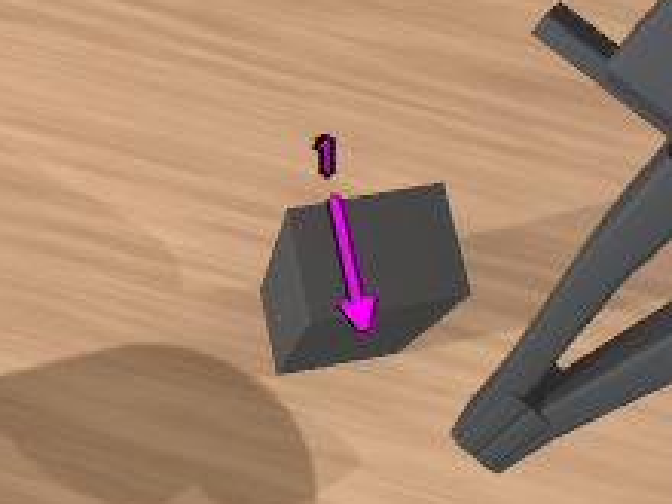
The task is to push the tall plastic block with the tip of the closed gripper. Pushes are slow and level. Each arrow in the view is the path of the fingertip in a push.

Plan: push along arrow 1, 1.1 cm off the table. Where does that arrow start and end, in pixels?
From (334, 200) to (362, 325)

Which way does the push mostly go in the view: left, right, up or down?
down

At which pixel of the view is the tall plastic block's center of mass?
(349, 291)

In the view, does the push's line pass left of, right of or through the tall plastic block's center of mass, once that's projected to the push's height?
Right of it

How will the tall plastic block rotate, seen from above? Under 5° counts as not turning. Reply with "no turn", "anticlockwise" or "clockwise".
clockwise
